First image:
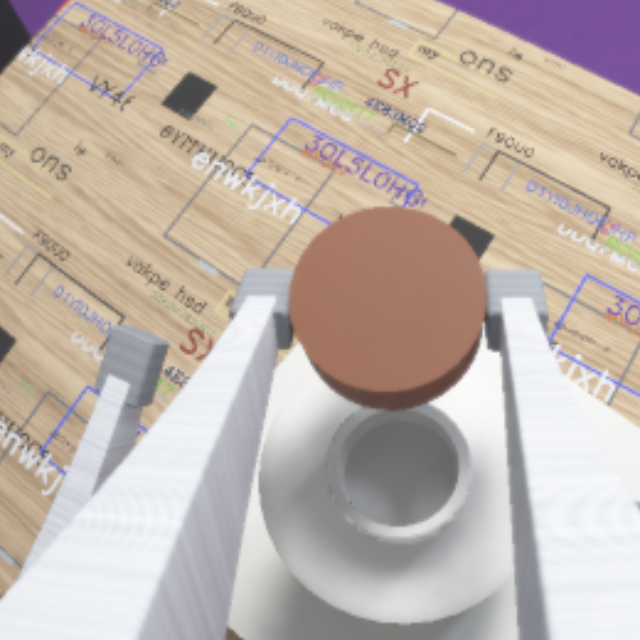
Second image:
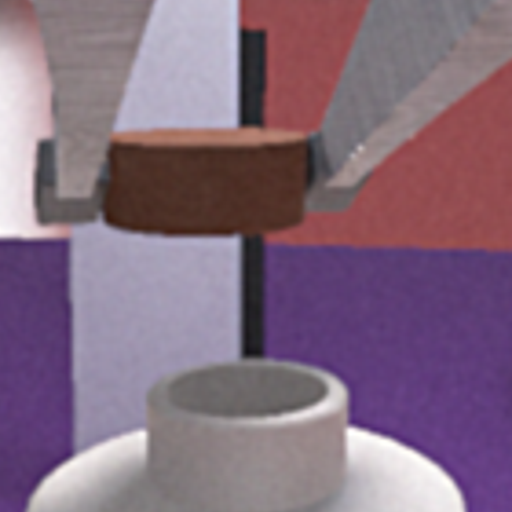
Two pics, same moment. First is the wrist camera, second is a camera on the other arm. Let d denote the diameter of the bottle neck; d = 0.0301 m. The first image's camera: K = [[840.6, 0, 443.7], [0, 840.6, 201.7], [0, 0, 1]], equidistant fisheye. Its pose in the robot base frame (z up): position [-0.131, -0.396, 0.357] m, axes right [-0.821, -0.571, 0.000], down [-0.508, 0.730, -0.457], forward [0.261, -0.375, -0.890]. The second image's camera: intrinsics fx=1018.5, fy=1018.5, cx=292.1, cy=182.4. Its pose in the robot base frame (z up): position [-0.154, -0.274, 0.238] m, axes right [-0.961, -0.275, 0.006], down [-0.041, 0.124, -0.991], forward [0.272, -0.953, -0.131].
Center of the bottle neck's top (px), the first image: (398, 467)
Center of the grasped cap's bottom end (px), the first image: (391, 322)
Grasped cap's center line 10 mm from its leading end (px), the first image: (388, 303)
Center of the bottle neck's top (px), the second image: (247, 389)
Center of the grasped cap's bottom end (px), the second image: (204, 219)
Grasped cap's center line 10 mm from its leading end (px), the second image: (204, 160)
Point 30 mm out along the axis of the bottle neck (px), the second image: (247, 190)
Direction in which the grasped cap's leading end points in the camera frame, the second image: [-0.01, 0.99, 0.13]
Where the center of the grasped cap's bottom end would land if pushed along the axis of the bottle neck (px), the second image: (205, 345)
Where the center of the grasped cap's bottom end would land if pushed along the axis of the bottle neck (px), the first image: (397, 355)
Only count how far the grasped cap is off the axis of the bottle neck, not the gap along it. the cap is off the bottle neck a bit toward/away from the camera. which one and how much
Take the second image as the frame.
away, 22.9 mm
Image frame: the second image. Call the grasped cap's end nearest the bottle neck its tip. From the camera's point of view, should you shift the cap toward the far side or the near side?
The near side
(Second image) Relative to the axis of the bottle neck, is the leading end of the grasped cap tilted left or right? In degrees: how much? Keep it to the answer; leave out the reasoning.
0°
